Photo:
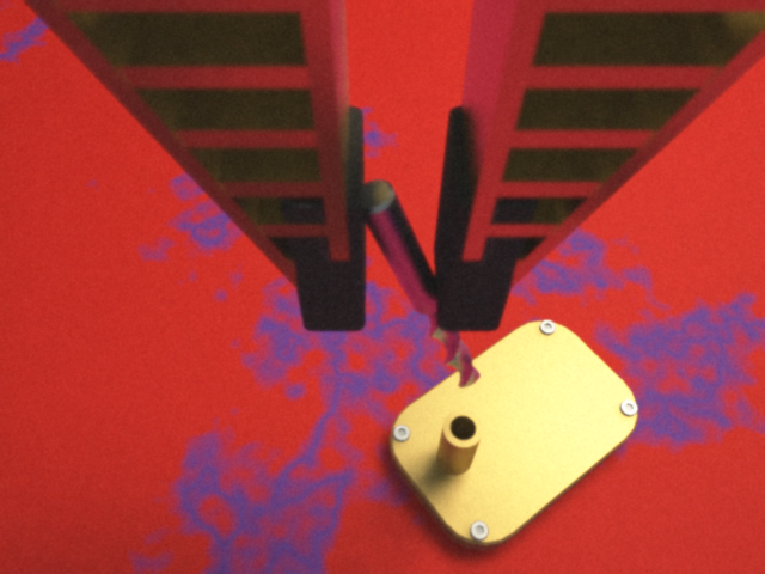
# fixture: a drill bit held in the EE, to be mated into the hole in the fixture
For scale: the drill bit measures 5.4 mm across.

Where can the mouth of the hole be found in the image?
(463, 427)
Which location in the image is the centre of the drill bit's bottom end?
(469, 380)
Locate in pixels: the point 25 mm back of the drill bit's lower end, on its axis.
(444, 332)
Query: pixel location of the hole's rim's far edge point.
(466, 416)
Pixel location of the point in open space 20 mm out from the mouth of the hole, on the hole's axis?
(473, 391)
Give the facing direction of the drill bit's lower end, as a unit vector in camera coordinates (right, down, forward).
[0.29, 0.46, 0.84]
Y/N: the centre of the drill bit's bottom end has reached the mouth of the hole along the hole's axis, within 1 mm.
no
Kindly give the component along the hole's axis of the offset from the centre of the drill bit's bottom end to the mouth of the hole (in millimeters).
12.8
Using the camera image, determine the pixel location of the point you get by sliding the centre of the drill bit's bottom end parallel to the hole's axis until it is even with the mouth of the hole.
(462, 404)
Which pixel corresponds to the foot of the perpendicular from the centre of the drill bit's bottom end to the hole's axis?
(469, 405)
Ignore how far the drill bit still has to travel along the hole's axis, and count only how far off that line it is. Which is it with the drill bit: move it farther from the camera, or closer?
Move it closer to the camera, 5.5 mm.
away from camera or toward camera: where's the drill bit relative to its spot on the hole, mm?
away from camera, 5.5 mm
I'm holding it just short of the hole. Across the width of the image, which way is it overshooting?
To the left.
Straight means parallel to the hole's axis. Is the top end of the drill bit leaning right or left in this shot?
Left.
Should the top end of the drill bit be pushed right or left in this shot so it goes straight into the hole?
Right.
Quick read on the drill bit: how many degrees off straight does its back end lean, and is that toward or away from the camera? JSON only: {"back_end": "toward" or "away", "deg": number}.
{"back_end": "toward", "deg": 9}
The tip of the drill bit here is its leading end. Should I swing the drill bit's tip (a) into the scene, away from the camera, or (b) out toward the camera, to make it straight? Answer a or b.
b
